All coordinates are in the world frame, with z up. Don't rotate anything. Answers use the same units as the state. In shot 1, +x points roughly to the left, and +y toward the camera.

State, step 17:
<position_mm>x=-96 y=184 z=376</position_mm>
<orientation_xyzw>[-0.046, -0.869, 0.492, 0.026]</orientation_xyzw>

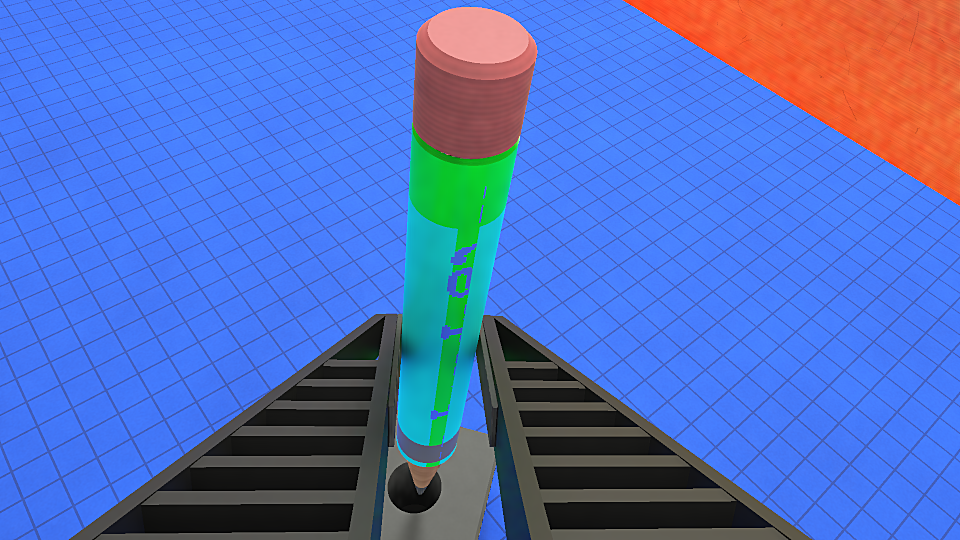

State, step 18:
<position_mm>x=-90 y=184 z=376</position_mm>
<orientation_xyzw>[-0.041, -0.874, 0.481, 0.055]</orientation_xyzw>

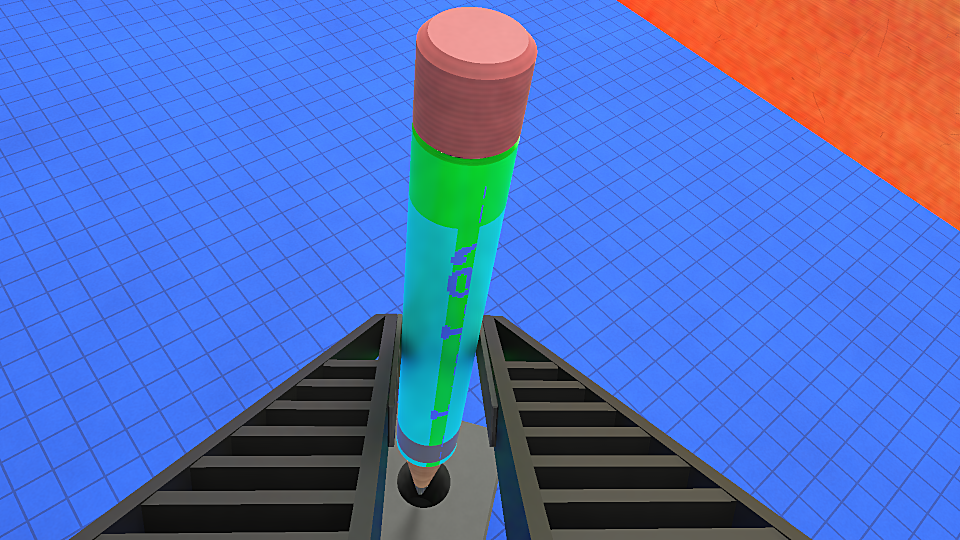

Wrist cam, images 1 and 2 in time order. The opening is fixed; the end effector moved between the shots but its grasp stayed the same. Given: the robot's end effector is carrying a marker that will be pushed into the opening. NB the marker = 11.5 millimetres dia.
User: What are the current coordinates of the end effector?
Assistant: x=-90 y=184 z=376
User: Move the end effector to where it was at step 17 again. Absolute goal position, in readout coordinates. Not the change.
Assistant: x=-96 y=184 z=376
